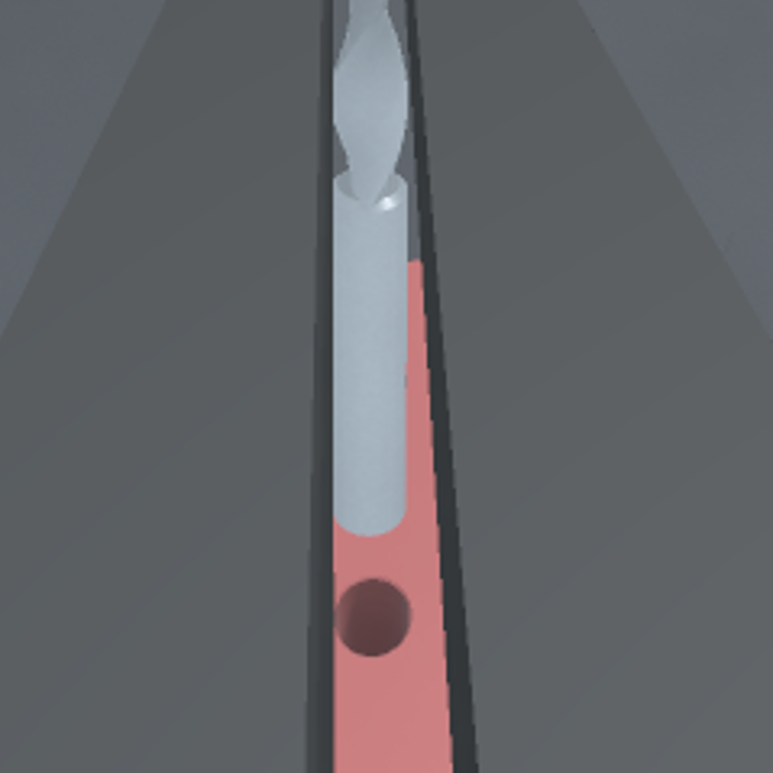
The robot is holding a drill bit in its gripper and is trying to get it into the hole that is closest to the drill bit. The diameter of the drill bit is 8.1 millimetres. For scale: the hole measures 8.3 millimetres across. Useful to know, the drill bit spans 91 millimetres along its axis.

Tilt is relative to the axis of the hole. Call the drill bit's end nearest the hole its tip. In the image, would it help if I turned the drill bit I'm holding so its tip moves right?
Yes
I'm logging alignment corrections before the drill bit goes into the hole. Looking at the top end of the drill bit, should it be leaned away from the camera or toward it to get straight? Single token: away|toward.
toward
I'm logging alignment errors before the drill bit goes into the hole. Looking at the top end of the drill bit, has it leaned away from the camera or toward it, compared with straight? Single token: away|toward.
away
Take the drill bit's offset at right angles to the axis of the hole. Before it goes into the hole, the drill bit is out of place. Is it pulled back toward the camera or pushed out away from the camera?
Pushed out
